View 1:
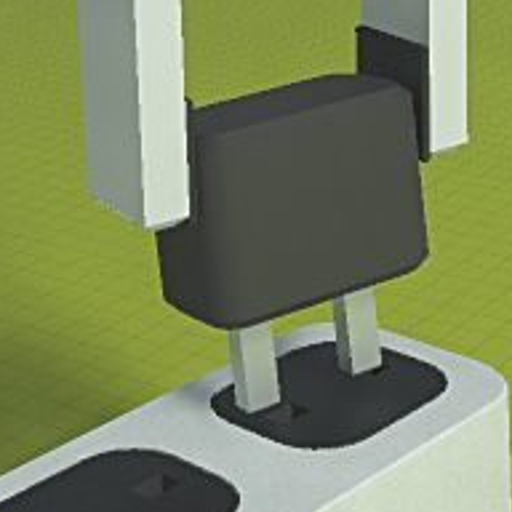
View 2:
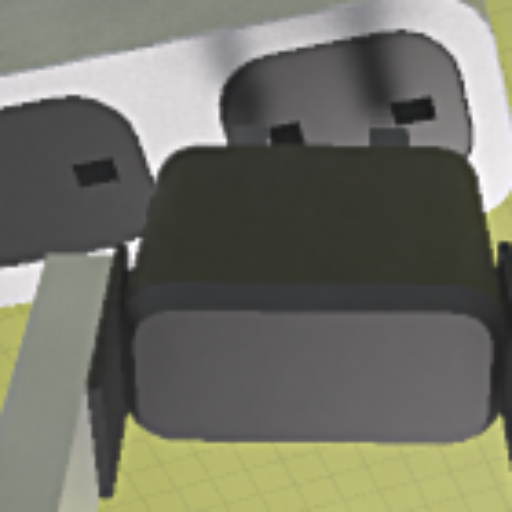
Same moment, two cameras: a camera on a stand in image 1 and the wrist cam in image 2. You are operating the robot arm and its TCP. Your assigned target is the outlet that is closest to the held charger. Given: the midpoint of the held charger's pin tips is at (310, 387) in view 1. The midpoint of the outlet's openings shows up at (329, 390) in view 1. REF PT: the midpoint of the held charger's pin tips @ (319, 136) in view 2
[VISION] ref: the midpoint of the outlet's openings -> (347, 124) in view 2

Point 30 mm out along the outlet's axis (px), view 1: (321, 228)
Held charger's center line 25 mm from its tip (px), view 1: (294, 248)
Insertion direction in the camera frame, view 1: [0.07, 0.98, 0.17]
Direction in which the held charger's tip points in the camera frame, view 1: [0.13, 0.99, 0.11]
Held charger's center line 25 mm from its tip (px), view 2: (316, 236)
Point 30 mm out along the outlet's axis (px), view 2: (352, 259)
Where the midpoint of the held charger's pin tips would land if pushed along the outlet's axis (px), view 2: (319, 127)
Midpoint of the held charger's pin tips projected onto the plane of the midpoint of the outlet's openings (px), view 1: (311, 399)

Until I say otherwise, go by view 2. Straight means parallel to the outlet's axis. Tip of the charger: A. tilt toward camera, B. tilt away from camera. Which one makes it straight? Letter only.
A

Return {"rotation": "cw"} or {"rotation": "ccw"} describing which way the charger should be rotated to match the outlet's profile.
{"rotation": "ccw"}

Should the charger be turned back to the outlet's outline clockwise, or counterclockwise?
counterclockwise

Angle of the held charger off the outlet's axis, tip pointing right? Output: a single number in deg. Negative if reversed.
+1
